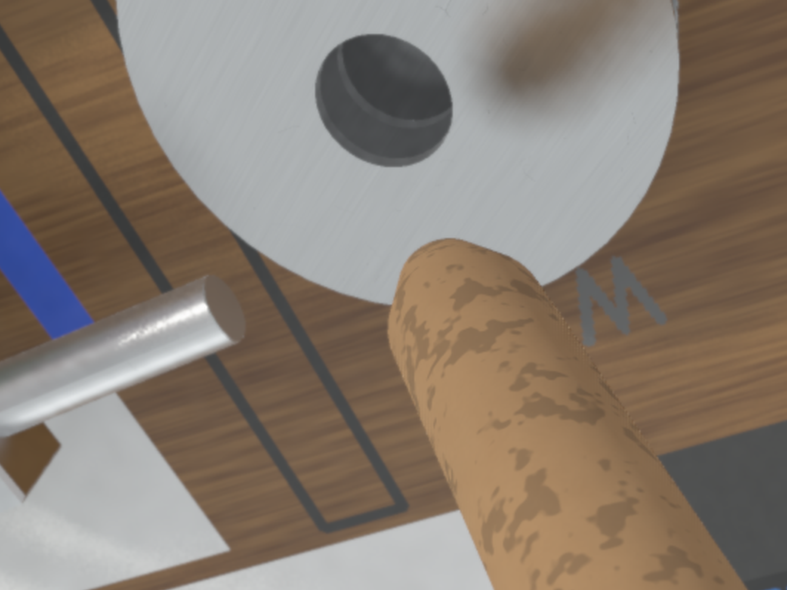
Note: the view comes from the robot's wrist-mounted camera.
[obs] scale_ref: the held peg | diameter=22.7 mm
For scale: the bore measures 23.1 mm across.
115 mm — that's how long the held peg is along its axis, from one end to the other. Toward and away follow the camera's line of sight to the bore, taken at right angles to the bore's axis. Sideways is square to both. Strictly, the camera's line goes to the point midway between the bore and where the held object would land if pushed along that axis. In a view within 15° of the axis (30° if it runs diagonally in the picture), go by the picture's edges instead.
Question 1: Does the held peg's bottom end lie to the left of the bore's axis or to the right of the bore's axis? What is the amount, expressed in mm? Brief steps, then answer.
Tip at (447, 283), bore at (384, 102)
Gap along the axis ≈ 42.9 mm
Pushed straight in, it lands at (481, 166)
Its miss has a component of 113.9 px right
Scale that way ≈ 6.07 px/mm
Offset = 113.9 / 6.07 = 18.8 mm
So: Right, 18.8 mm
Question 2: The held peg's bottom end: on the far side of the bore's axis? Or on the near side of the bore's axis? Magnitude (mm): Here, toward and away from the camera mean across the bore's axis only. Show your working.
Tip at (447, 283), bore at (384, 102)
Gap along the axis ≈ 42.9 mm
Pushed straight in, it lands at (481, 166)
Its miss has a component of 17.9 px to the far side
Scale that way ≈ 5.4 px/mm
Offset = 17.9 / 5.4 = 3.3 mm
So: Far side, 3.3 mm
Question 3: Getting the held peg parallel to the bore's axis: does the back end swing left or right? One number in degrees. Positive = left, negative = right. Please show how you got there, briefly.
Tip at (447, 283)
50 mm back along its center line: (544, 462)
If it were straight, that would be at (386, 489)
The difference has a component of 135.5 px right
At about 8.6 px/mm, that's 135.5 / 8.6 = 15.8 mm
Its back end leans asin(15.8 / 50) = 18° that way, so its tip points left
So: 18
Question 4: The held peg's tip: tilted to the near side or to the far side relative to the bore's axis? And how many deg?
Far side, 11 deg
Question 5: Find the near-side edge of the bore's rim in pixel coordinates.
(406, 41)
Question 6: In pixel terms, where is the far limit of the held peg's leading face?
(432, 326)
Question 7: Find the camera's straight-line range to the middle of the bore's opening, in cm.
22.8 cm
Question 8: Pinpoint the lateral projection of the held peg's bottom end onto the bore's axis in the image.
(329, 212)
